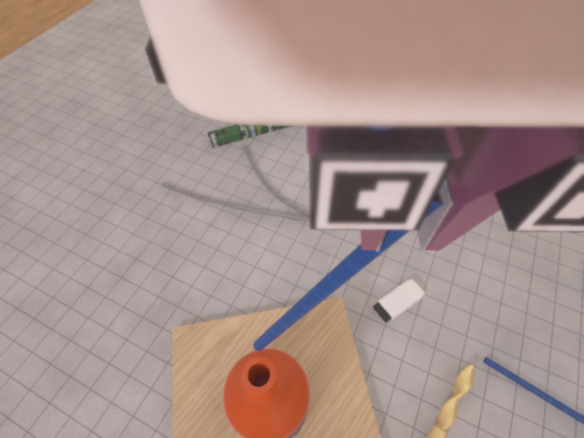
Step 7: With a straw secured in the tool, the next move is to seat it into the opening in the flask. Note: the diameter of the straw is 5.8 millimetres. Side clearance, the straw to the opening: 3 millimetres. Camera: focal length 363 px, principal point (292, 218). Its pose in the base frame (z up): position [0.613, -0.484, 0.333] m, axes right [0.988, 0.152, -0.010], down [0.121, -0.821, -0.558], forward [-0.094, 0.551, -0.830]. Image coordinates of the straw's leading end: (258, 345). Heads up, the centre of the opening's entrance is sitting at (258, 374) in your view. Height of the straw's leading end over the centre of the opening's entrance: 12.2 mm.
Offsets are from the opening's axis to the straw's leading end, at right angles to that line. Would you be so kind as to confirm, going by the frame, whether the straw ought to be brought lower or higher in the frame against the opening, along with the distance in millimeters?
Lower, 12 mm
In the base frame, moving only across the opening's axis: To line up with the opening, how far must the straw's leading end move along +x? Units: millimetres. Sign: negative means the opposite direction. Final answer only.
1
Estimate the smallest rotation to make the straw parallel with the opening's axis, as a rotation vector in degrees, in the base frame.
[3, -21, 0]
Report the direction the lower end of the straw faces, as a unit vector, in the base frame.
[-0.36, -0.05, -0.93]
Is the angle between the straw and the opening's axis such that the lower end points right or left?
Left
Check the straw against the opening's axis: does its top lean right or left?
Right
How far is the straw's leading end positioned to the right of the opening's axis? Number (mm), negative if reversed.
0
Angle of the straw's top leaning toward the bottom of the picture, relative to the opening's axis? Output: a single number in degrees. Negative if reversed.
0
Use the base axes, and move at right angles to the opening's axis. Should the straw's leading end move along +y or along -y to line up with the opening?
-y
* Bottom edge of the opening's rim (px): (258, 387)
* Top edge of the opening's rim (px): (259, 362)
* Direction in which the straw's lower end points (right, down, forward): [-0.36, 0.52, 0.78]
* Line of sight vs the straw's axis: 21 degrees
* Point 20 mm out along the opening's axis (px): (255, 366)
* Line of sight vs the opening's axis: 12 degrees
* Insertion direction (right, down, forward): [0.01, 0.56, 0.83]
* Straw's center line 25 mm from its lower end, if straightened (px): (253, 330)
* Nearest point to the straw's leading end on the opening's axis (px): (256, 369)
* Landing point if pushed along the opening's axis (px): (260, 351)
